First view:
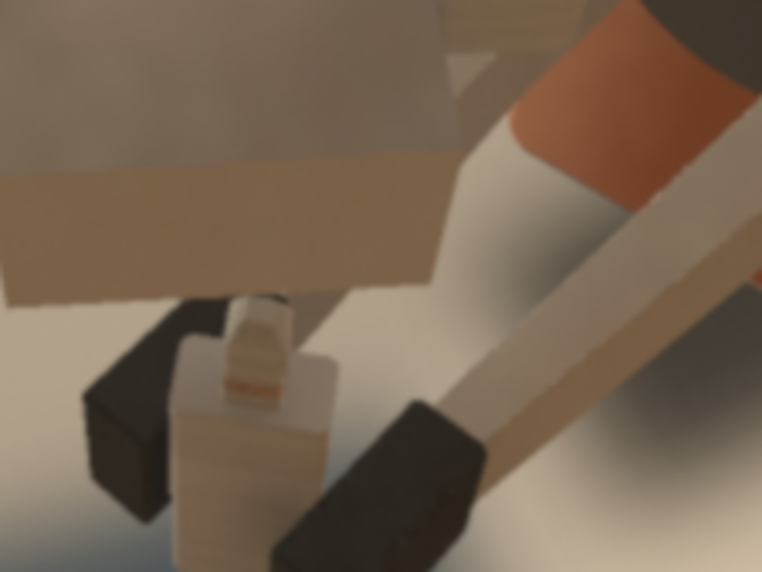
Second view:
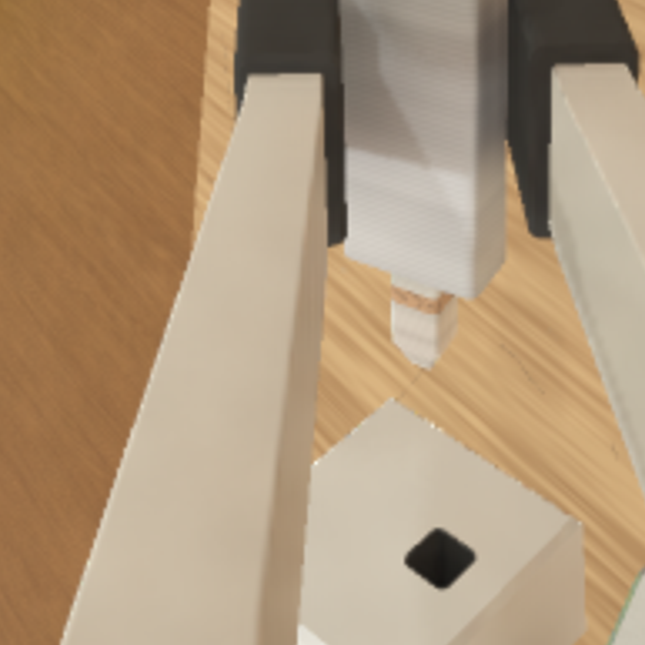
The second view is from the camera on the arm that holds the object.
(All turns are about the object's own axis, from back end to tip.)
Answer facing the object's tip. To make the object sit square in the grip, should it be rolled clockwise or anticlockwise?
Clockwise
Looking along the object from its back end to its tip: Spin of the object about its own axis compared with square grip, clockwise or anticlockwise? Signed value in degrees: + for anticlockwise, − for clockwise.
-32
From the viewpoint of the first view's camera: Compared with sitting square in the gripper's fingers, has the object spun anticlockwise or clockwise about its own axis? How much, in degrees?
32° anticlockwise
